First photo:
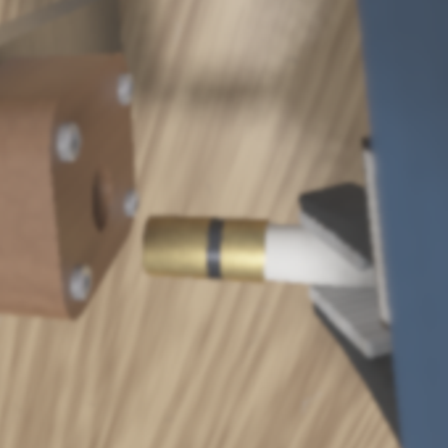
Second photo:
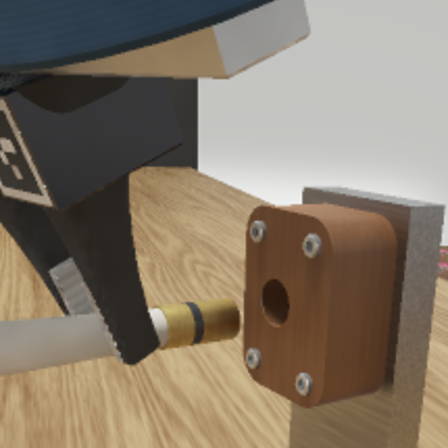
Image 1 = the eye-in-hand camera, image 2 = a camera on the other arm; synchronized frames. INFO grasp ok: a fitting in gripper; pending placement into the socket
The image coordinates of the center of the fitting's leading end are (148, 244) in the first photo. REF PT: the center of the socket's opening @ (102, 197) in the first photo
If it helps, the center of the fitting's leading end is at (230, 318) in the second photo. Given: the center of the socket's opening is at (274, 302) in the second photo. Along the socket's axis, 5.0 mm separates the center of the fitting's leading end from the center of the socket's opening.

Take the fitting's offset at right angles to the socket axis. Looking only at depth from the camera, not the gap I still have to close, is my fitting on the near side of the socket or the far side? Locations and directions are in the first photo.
It's on the far side.
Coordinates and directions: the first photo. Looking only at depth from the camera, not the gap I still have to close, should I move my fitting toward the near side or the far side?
Toward the near side.
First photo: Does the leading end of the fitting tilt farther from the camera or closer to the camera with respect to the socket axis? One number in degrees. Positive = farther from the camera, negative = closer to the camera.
0
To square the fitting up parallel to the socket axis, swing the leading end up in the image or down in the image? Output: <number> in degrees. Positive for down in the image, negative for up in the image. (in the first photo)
0
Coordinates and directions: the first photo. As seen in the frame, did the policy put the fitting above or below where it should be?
Below
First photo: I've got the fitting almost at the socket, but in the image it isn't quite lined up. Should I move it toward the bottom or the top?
top
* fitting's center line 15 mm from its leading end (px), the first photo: (252, 250)
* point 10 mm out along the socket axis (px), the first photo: (173, 199)
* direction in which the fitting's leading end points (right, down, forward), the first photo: [-0.94, -0.04, 0.34]
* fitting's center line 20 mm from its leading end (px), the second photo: (145, 329)
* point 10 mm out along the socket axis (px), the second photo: (234, 307)
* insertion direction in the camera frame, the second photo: [0.79, -0.16, 0.59]
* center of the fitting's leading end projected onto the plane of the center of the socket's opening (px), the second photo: (249, 315)
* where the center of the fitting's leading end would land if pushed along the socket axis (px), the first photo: (115, 243)
